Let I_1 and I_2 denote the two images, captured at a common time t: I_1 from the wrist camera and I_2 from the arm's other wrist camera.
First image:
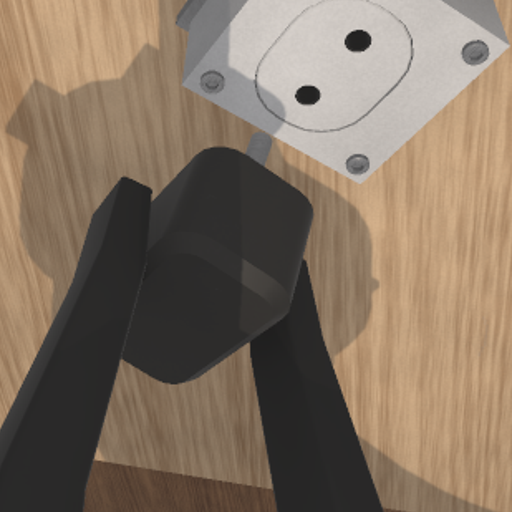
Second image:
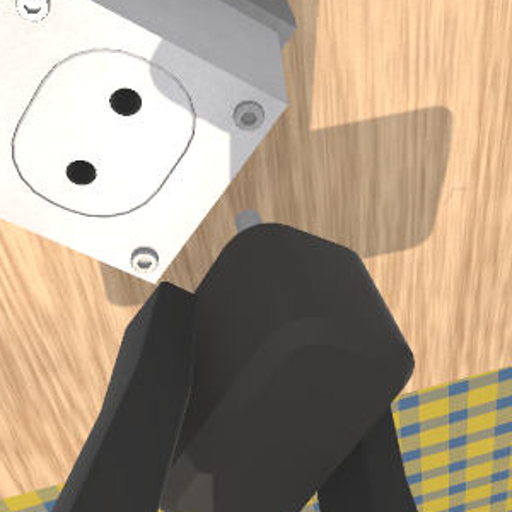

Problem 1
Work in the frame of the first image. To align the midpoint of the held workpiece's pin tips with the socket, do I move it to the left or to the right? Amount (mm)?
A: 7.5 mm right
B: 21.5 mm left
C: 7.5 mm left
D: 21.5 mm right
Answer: D

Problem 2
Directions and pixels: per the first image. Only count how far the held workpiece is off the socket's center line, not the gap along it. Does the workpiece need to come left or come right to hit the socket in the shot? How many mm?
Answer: Right, 21.5 mm

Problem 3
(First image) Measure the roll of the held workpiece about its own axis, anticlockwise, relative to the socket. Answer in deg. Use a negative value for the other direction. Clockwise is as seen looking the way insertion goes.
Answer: 0.1

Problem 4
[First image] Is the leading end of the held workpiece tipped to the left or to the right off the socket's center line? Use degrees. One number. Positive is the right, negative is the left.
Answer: 11.9

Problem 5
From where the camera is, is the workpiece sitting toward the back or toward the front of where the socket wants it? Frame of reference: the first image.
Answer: front
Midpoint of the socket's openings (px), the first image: [332, 69]
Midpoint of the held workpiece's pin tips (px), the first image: [236, 164]
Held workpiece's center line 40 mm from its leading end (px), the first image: [181, 311]
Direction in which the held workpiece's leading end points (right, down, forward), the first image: [0.28, -0.66, 0.70]
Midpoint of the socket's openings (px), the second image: [102, 138]
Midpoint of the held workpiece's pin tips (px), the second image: [218, 260]
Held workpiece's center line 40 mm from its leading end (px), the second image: [282, 431]
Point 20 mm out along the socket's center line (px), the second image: [96, 199]
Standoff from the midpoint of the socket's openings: 37.4 mm
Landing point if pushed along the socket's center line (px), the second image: [213, 139]
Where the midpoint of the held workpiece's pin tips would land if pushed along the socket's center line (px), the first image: [241, 62]
